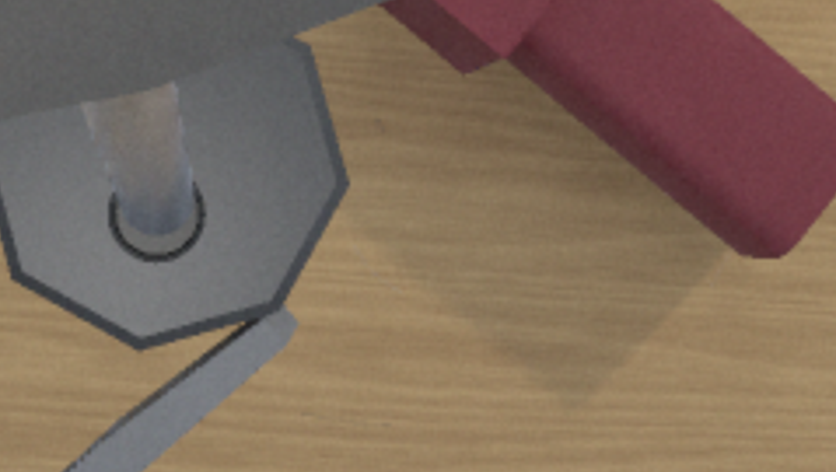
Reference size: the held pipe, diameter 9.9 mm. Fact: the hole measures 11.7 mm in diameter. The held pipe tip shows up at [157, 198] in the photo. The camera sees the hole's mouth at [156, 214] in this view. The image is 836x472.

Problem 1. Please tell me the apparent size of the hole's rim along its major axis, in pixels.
88
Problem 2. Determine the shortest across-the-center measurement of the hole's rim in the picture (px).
87
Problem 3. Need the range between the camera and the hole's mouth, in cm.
27.1 cm
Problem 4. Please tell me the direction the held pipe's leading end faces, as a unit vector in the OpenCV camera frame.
[0.01, 0.23, 0.97]
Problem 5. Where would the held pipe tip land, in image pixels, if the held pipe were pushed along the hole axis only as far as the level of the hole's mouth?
[157, 198]
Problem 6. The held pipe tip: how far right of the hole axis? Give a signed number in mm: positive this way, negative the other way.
+0.1
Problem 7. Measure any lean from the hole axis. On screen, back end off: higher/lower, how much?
Higher, 10.3°
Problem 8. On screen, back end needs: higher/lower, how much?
Lower, 10.3°
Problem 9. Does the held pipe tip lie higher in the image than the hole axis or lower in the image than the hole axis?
Higher
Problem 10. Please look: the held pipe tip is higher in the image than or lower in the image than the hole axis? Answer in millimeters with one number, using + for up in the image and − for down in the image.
+2.0
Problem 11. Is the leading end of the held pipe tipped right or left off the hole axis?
Right
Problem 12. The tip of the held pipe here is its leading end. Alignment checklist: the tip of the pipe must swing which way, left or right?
left
